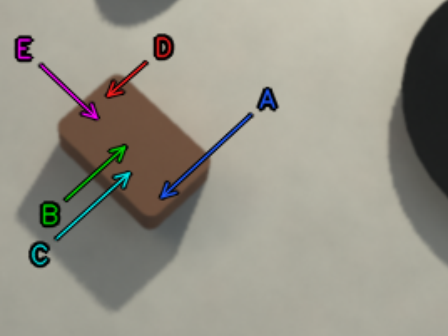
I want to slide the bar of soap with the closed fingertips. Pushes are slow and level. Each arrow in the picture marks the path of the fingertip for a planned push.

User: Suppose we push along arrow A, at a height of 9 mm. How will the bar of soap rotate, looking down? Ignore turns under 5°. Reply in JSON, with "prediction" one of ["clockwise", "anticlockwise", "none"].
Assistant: {"prediction": "clockwise"}
